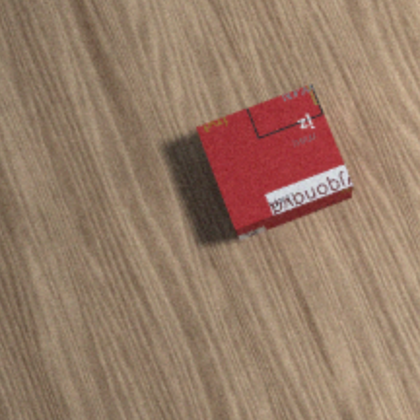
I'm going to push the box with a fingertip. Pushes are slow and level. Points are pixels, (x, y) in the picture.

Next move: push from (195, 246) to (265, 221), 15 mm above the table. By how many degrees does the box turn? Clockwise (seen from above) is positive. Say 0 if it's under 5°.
-17
